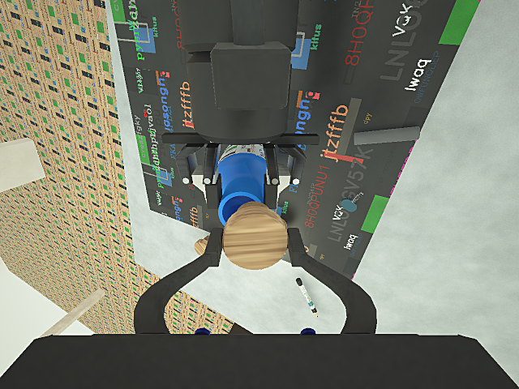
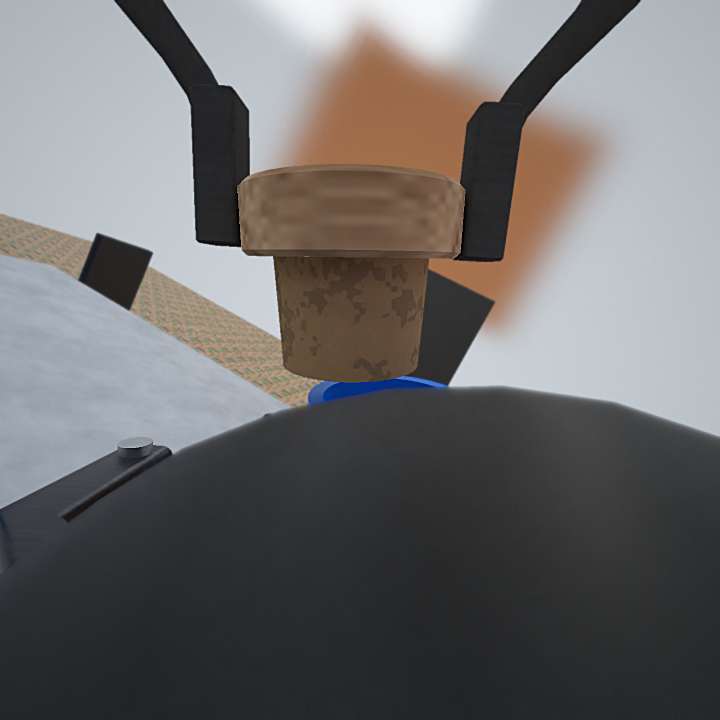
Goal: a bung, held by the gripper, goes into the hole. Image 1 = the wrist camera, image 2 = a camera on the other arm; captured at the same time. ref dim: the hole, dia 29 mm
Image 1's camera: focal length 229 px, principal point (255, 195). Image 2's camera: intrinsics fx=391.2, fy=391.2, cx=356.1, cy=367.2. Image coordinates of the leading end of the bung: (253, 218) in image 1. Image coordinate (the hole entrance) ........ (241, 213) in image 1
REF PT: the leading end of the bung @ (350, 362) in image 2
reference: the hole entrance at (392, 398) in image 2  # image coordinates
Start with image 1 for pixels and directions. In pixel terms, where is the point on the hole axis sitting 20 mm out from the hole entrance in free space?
(239, 227)

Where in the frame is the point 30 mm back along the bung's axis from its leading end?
(255, 241)

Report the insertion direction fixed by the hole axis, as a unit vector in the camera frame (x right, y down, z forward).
[0.00, -0.39, 0.92]

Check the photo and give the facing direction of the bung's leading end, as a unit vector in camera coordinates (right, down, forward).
[-0.05, -0.39, 0.92]

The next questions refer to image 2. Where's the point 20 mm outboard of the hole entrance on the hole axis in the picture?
(401, 301)

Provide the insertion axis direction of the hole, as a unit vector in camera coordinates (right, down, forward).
[-0.06, 0.96, 0.27]

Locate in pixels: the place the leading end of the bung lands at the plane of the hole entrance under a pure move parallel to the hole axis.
(348, 395)

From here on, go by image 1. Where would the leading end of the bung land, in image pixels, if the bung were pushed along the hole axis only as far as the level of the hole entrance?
(253, 213)

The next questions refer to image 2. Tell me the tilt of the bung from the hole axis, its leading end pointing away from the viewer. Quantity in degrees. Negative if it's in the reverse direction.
0

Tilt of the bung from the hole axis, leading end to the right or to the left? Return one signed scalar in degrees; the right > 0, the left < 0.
3

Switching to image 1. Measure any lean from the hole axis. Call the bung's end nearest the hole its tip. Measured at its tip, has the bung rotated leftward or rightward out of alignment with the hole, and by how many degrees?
Leftward, 3°

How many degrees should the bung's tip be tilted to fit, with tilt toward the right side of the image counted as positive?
3°
